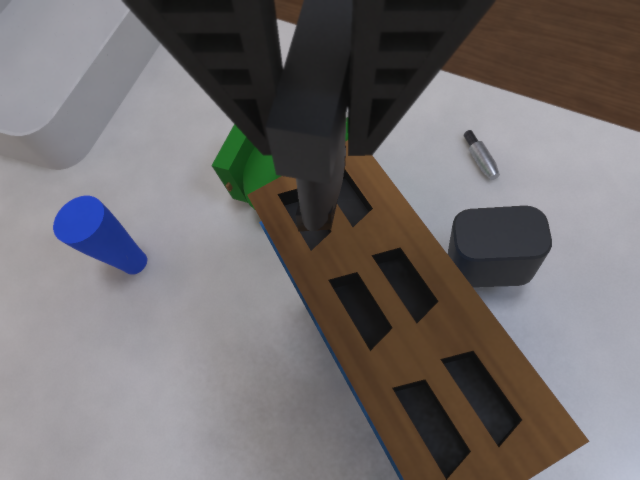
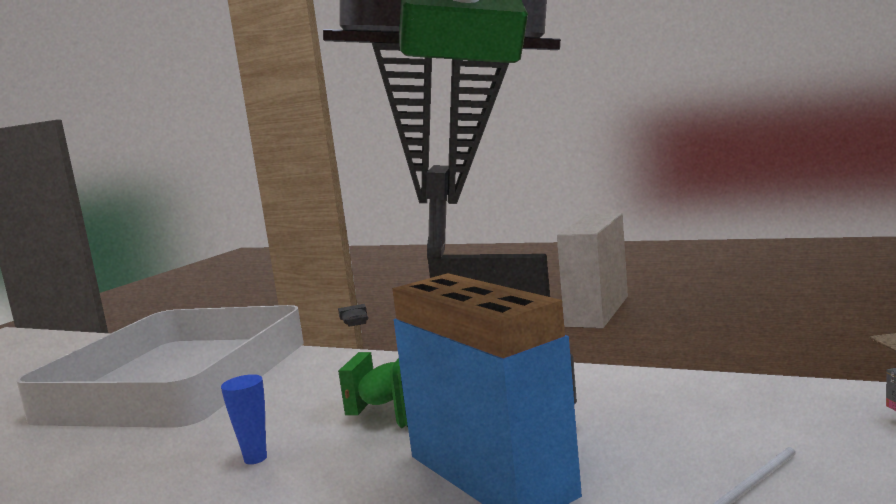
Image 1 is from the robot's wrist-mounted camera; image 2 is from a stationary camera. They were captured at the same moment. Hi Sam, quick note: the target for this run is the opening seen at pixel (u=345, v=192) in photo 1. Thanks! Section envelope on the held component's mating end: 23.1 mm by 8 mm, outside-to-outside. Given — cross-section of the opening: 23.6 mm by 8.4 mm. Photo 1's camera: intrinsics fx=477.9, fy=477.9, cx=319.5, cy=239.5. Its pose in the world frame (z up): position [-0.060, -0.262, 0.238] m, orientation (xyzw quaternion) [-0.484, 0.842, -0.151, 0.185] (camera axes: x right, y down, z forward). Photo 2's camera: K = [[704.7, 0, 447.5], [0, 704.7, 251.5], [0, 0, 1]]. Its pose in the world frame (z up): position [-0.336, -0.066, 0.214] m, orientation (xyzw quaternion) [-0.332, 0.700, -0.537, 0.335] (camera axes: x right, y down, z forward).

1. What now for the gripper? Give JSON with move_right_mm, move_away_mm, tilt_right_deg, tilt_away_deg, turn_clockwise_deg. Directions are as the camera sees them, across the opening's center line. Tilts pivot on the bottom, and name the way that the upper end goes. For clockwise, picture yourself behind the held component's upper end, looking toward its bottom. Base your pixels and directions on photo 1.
{"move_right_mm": 6.3, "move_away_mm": 12.0, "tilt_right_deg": -7, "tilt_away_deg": 6, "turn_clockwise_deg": -40}
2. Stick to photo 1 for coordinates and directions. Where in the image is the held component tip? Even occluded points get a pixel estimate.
(323, 195)
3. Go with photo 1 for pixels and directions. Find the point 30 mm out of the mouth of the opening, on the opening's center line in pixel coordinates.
(331, 131)
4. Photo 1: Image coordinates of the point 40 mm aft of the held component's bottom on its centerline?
(319, 95)
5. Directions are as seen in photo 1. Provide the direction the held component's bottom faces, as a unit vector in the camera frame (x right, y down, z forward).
[0.02, 0.37, 0.93]
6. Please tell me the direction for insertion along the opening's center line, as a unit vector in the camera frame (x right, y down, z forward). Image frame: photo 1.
[0.17, 0.43, 0.89]
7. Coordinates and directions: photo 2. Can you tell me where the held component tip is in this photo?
(436, 254)
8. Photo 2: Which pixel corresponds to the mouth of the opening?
(444, 282)
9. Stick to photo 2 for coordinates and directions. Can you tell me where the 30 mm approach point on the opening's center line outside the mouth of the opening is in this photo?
(438, 233)
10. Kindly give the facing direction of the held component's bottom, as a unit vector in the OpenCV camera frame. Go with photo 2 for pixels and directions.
[-0.04, 0.97, 0.26]
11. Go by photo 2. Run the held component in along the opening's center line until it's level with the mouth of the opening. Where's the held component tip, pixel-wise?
(440, 288)
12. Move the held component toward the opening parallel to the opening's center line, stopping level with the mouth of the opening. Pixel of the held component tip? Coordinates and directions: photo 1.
(334, 231)
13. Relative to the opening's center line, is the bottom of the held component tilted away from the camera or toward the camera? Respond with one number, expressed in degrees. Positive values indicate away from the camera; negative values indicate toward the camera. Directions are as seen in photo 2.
4
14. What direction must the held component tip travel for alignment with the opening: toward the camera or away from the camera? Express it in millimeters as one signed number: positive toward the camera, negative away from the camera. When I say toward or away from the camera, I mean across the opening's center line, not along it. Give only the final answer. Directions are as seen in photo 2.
-13.3
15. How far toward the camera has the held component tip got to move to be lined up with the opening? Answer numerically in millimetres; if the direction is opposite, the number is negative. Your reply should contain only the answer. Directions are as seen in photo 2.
-13.3
